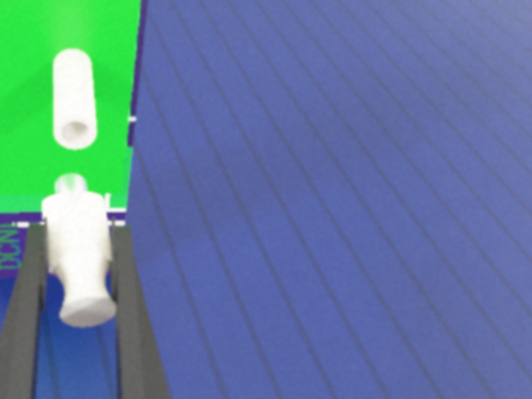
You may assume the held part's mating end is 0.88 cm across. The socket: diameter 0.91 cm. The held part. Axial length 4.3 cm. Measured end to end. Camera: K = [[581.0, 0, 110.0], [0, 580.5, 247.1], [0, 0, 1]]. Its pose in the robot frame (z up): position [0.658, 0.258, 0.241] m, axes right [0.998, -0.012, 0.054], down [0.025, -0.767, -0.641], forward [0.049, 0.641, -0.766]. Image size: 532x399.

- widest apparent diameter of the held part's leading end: 29 px
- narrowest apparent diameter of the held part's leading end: 20 px
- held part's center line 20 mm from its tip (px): [78, 238]
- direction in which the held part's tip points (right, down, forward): [-0.14, -0.78, 0.61]
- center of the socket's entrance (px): [75, 132]
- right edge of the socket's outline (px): [90, 132]
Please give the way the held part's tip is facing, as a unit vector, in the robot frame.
[-0.13, 0.99, 0.03]
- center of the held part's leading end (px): [70, 184]
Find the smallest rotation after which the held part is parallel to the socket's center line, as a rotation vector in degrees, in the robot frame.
[-2, 0, -4]
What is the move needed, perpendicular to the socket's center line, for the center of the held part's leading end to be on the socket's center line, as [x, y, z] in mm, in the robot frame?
[2.1, 0.1, 0.4]
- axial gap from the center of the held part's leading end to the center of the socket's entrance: 22.4 mm
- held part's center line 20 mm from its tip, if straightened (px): [72, 237]
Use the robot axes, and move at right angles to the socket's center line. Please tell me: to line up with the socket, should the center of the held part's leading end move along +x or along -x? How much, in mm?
2.1 mm +x
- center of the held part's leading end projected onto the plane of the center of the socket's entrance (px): [68, 133]
